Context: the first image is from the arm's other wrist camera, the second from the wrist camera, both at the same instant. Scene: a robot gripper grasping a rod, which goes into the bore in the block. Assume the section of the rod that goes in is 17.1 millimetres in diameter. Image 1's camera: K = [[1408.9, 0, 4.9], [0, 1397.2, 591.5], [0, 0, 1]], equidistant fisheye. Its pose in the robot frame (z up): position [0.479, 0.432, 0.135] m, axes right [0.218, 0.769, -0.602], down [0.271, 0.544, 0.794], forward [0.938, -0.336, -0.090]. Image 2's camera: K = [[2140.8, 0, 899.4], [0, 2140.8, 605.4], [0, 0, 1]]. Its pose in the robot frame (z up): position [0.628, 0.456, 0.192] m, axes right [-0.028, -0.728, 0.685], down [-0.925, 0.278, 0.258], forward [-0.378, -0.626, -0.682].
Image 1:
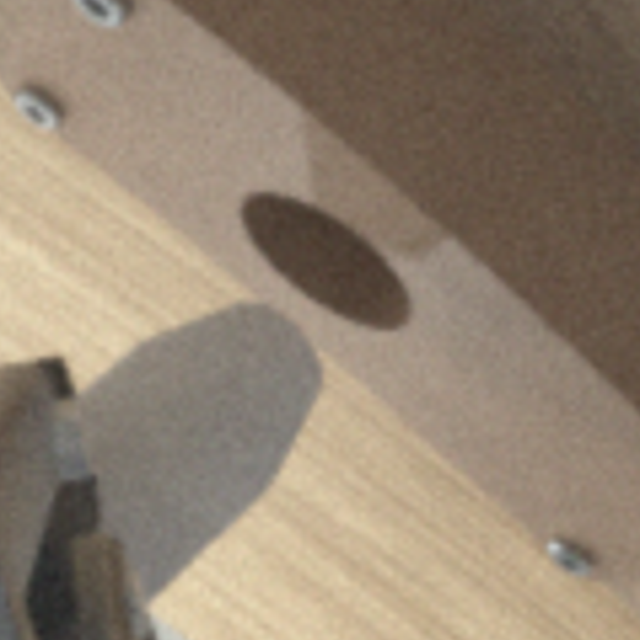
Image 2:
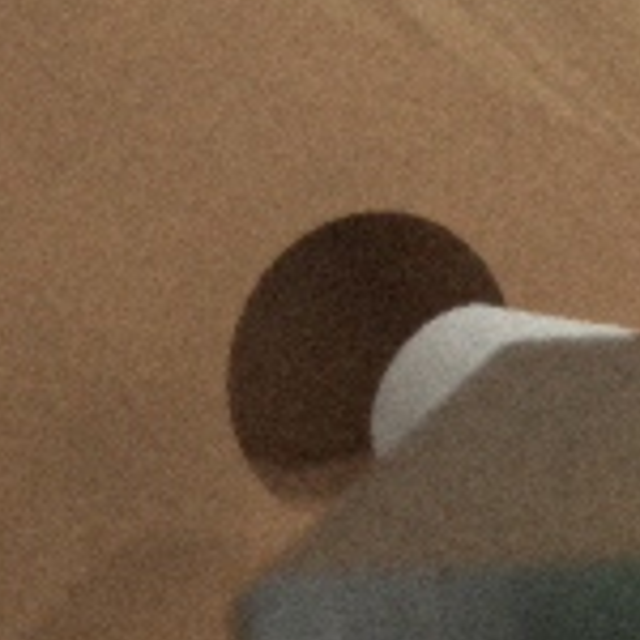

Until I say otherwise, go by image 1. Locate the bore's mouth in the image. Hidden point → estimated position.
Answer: (325, 263)
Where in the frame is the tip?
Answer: (274, 350)
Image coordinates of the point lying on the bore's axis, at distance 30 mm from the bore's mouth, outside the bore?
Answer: (134, 517)
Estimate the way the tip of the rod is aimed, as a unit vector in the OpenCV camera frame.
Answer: [0.70, -0.65, 0.30]
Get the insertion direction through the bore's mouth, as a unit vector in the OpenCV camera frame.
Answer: [0.60, -0.79, 0.09]
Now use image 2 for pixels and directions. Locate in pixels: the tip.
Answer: (455, 398)
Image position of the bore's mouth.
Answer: (378, 373)
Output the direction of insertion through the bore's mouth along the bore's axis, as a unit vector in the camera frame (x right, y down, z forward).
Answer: [-0.68, -0.26, 0.68]
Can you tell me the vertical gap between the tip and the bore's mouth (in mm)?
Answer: 10
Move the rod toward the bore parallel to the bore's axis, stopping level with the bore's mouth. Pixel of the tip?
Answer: (362, 366)
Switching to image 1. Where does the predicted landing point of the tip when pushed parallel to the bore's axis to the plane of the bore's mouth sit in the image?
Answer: (333, 271)
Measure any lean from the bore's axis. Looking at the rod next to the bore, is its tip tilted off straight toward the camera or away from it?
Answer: Its tip is tilted off away from the camera.
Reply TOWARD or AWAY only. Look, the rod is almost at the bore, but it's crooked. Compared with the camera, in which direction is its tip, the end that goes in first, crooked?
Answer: AWAY
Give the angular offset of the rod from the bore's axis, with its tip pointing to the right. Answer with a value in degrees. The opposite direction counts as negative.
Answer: 9
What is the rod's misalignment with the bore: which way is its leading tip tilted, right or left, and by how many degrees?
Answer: Right, 9 degrees
